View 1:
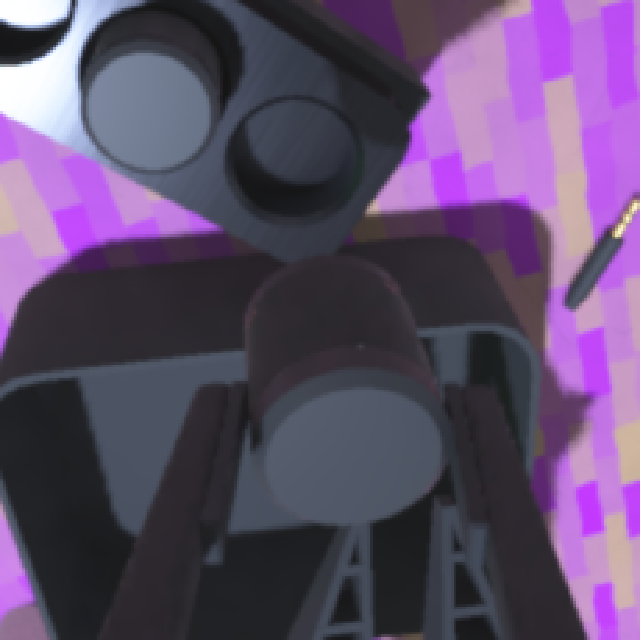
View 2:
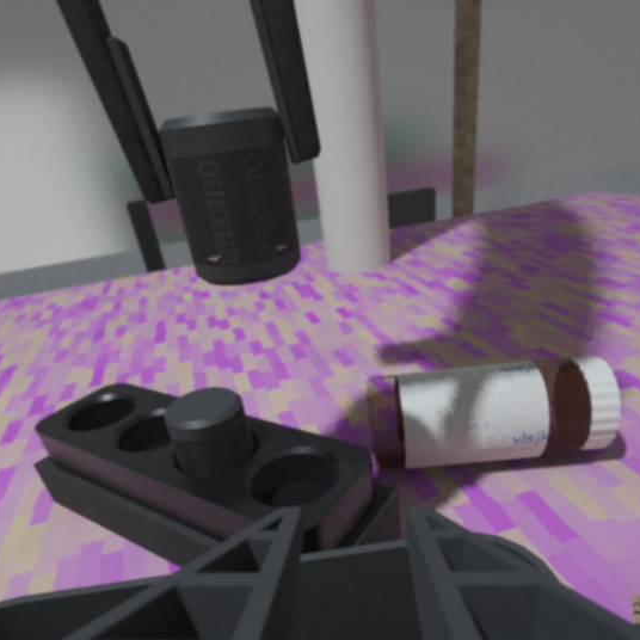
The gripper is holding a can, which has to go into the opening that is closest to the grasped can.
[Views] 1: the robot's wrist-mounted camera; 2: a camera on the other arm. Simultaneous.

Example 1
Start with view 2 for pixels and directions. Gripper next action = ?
It's lined up and straight, so slide it straight in.
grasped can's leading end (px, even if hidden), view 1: (326, 321)
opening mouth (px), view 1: (295, 164)
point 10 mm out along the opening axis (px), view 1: (298, 179)
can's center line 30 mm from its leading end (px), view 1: (347, 424)
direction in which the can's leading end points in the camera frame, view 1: [-0.13, -0.51, 0.85]
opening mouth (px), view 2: (292, 474)
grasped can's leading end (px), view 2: (250, 271)
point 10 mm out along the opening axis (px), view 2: (288, 452)
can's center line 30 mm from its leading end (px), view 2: (226, 152)
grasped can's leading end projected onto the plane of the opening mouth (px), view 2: (292, 474)
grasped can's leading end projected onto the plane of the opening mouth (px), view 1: (294, 164)
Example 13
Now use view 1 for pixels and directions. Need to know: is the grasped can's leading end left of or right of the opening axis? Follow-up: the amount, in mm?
left, 0.2 mm
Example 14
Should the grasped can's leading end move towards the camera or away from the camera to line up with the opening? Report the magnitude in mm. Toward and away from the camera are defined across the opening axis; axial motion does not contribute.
towards, 0.1 mm
